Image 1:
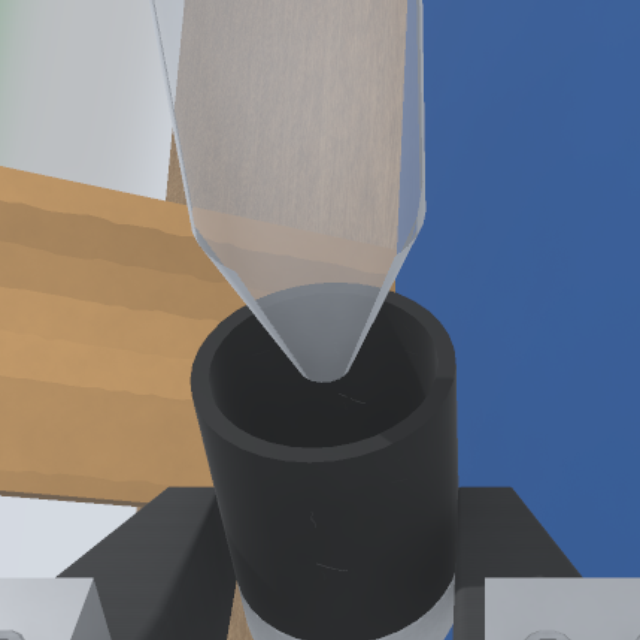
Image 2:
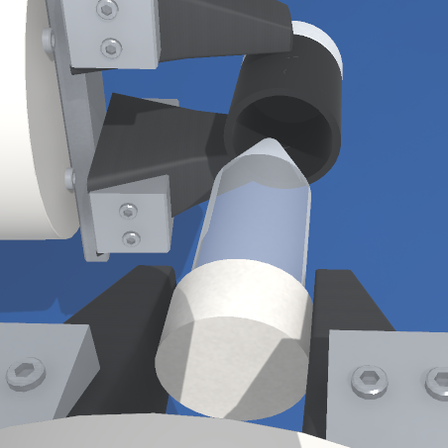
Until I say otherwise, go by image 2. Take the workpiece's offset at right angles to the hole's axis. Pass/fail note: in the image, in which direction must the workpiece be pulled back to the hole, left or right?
Right
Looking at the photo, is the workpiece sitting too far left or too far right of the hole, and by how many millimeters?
Too far left, 2.4 mm
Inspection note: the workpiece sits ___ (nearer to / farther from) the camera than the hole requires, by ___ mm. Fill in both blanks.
Farther from, 0.8 mm
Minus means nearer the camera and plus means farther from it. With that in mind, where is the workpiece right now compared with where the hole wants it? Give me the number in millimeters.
+0.8 mm
